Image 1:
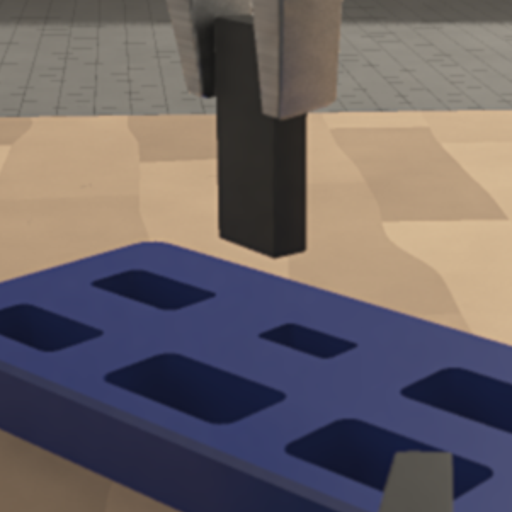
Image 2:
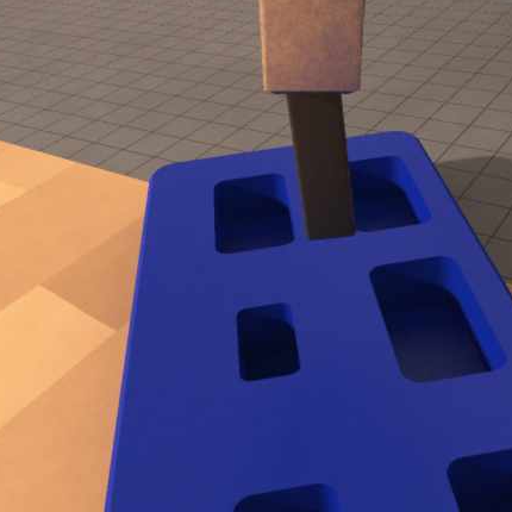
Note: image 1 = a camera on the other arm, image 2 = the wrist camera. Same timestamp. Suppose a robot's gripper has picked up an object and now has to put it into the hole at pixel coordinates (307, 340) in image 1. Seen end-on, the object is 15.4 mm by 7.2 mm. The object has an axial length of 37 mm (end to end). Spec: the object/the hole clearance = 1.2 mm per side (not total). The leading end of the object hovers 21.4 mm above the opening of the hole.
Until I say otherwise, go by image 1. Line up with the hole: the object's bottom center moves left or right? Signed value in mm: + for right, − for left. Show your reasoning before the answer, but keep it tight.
Bottom at (262, 245), hole at (307, 340)
Gap along the axis ≈ 21.4 mm
Pushed straight in, it lands at (264, 363)
Its miss has a component of 43.2 px left
Scale that way ≈ 5.66 px/mm
Offset = 43.2 / 5.66 = 7.6 mm
Answer: +7.6
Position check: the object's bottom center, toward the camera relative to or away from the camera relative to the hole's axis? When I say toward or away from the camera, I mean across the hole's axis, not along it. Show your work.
Image 1: bottom at (262, 245), hole at (307, 340)
Image 2: bottom at (330, 212), hole at (266, 339)
Let g be the gap along the axis, d the offset away from image 1's camera, and s the offset to the right in image 1
s ≈ -7.6 mm
In image 1 it looks 16.0 mm out along the axis: 0.93 g + 0.37 d + 0.01 s = 16.0
In image 2 it looks 12.8 mm across the axis (right is positive): -0.74 d - 0.67 s = 12.8
Solving: g = 21.4 mm, d = -10.4 mm
Answer: Toward
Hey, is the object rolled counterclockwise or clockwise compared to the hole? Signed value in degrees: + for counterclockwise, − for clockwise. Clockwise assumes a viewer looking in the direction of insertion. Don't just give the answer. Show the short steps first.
Across its bottom, its midline runs from (246, 248) to (276, 242)
Matched to the hole, that would run from (248, 249) to (275, 241)
So it's rolled about 7° clockwise
Answer: -7
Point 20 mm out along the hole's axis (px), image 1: (306, 235)
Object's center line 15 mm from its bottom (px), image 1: (261, 157)
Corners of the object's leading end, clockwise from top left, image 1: (220, 238), (250, 232), (304, 252), (274, 259)
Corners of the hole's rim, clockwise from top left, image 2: (235, 310), (290, 301), (302, 372), (240, 383)
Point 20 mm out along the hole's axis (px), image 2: (250, 238)
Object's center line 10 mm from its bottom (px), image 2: (323, 155)
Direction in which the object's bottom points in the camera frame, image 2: [0.12, 0.88, 0.46]
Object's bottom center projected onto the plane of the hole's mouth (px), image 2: (341, 320)
